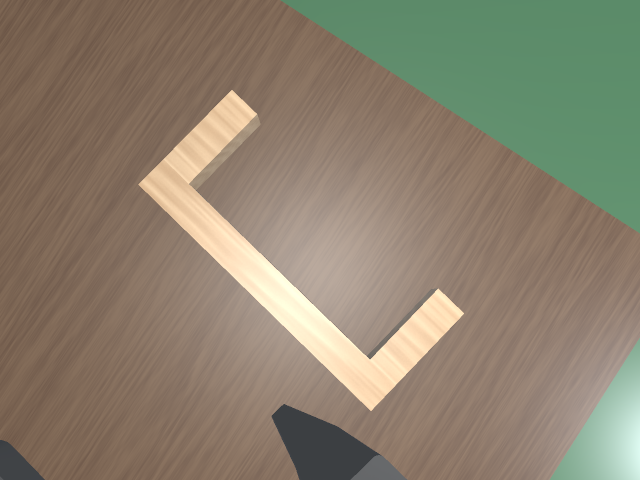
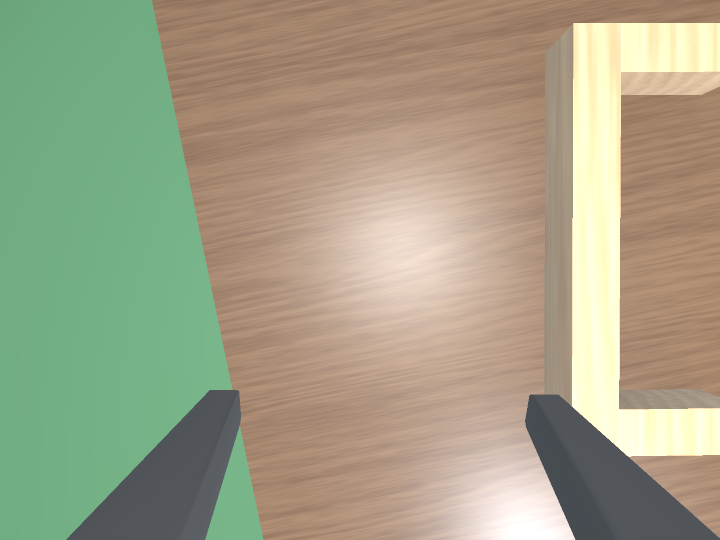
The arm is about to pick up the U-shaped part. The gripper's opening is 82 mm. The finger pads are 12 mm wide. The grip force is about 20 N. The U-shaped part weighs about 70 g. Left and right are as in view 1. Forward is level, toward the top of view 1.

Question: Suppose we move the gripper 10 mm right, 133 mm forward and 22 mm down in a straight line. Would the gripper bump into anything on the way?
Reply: No.
